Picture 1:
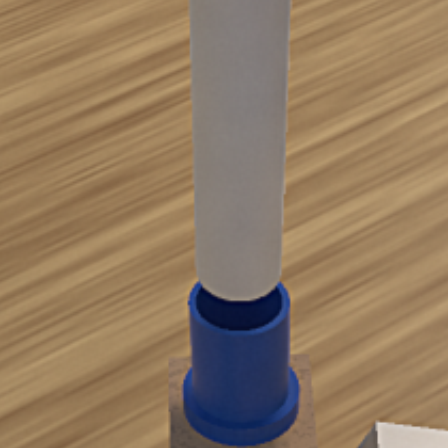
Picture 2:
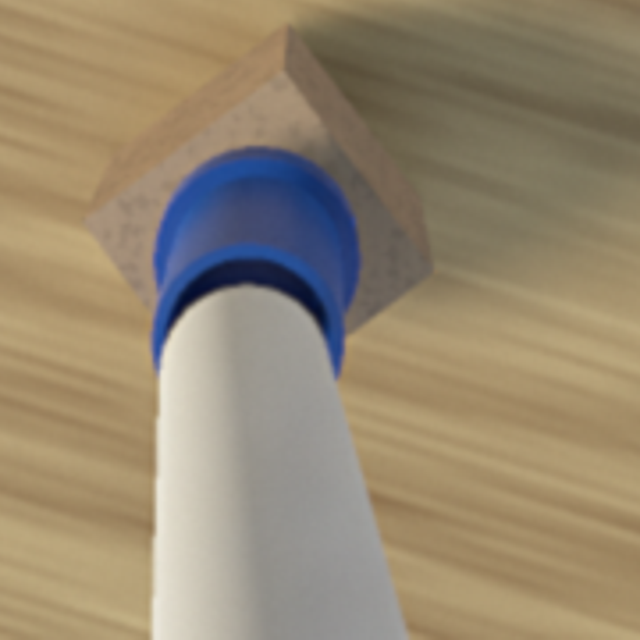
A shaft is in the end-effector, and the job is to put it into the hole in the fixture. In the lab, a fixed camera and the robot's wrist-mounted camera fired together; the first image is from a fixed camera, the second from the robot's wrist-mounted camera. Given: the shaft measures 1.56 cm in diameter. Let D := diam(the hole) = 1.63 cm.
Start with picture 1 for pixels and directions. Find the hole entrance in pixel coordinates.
(239, 301)
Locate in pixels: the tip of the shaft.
(238, 272)
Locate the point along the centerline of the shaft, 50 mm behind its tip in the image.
(239, 51)
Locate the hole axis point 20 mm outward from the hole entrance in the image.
(237, 214)
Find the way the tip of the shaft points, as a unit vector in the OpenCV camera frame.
[-0.07, 0.52, 0.85]
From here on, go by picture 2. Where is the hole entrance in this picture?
(248, 340)
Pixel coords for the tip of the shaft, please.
(244, 369)
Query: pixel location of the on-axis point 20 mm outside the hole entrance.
(238, 434)
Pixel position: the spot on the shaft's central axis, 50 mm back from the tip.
(276, 630)
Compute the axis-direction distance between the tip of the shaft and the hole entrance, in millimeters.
7 mm
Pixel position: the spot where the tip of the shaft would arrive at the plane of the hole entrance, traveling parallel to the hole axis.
(247, 340)
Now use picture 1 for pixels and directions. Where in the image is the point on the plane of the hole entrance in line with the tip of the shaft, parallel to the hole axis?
(239, 301)
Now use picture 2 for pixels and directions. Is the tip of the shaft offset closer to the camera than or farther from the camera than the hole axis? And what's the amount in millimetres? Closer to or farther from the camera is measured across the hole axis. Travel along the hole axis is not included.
0 mm
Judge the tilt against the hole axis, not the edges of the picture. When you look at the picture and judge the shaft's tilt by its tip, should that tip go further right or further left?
The tip should go further right.
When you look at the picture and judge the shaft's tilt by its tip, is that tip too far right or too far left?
The tip is too far left.
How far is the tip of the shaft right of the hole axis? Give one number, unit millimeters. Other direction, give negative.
0
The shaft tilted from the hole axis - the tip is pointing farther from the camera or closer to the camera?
farther
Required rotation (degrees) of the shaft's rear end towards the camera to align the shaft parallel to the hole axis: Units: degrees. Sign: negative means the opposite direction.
-5
